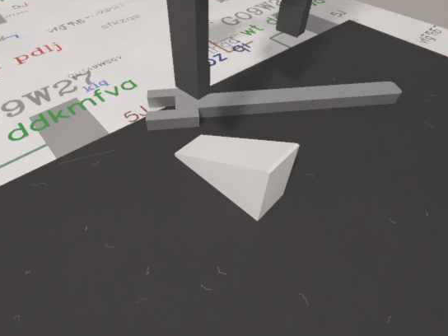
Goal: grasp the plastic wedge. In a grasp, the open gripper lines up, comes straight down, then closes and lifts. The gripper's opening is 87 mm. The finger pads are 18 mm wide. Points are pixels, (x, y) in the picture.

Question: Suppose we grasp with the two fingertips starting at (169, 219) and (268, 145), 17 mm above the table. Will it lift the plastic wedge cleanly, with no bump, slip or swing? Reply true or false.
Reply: true
